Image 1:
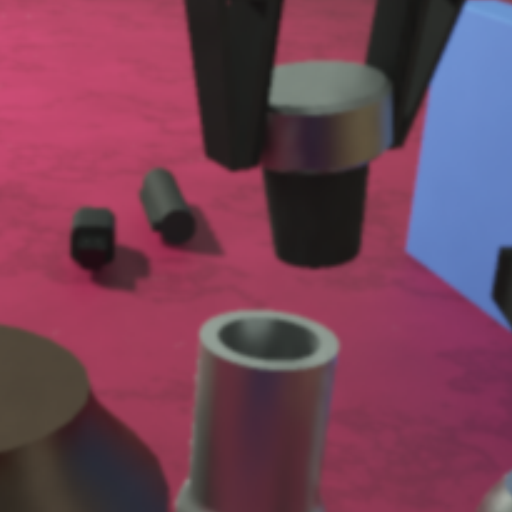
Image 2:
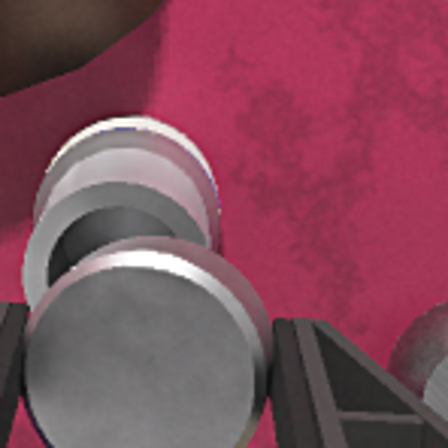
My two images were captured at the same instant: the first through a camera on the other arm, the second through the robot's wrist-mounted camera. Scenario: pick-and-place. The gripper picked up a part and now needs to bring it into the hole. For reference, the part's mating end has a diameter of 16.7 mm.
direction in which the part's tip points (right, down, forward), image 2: [0.18, -0.29, 0.94]
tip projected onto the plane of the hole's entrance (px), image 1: (307,330)
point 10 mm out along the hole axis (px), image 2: (115,296)
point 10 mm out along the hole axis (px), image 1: (275,281)
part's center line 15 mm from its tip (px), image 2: (162,345)
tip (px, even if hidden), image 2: (186,312)
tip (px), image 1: (317,249)

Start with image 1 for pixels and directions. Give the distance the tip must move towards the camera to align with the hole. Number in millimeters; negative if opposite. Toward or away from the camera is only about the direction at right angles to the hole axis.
5.1
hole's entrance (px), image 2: (118,277)

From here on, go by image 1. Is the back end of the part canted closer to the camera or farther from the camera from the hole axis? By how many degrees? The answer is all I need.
6° closer

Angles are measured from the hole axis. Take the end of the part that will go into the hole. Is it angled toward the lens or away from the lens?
Away from the lens
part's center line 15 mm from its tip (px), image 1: (315,162)
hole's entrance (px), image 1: (269,338)
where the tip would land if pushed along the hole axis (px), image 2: (185,283)
